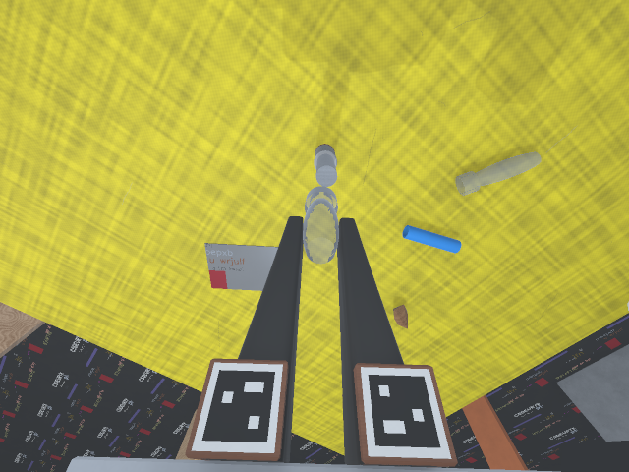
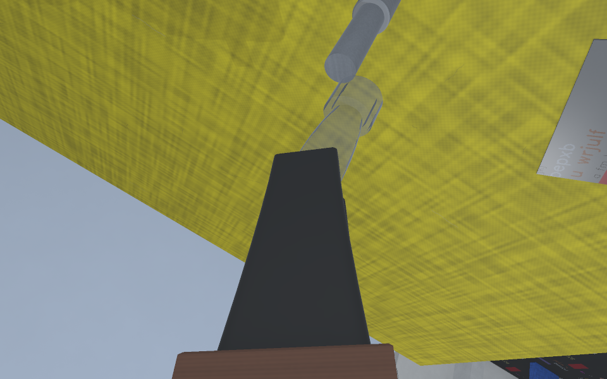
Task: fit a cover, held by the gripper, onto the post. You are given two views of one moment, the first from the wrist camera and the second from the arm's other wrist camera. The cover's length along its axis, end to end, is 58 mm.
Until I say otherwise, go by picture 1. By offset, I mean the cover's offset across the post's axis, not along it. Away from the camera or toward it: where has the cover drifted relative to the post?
Away from it
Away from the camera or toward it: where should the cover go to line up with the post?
Toward it
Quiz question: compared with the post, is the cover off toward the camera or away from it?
Away from it
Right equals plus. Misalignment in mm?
-4 mm
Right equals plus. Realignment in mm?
4 mm
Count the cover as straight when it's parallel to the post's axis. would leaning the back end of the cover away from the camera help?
yes
